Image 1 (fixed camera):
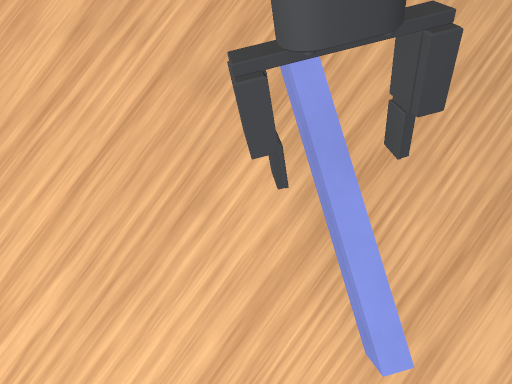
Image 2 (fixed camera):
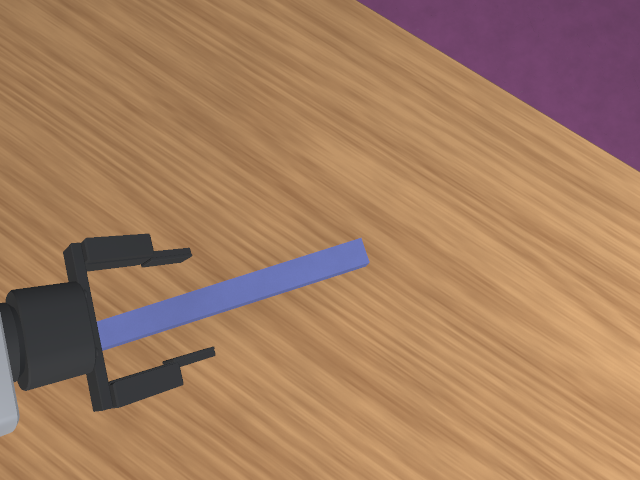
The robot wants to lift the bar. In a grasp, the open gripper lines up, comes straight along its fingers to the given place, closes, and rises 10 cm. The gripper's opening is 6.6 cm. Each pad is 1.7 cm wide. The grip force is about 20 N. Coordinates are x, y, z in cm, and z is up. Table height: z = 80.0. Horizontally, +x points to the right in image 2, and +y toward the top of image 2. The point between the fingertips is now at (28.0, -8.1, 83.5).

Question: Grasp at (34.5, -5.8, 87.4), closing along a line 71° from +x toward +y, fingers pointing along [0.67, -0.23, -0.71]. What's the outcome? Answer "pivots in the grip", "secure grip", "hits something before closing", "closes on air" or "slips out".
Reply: closes on air
